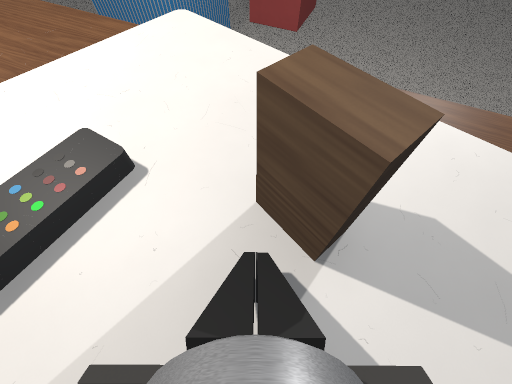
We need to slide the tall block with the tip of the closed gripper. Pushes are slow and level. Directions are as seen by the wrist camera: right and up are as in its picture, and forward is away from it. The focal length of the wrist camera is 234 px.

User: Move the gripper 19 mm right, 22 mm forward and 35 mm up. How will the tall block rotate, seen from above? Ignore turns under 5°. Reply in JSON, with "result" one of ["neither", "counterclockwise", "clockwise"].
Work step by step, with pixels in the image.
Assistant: The push goes from (255, 263) to (283, 201).
In the image, it goes mostly up.
The center of mass is at (313, 175). Projected to the push's height, it's at (301, 209).
The push's line passes left of the center of mass.
Pushing up, left of the center of mass, turns it clockwise.
Answer: {"result": "clockwise"}

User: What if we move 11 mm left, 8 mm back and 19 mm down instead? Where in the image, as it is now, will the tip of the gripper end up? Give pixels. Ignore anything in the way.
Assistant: (236, 302)

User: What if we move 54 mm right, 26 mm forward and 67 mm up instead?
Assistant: (334, 155)
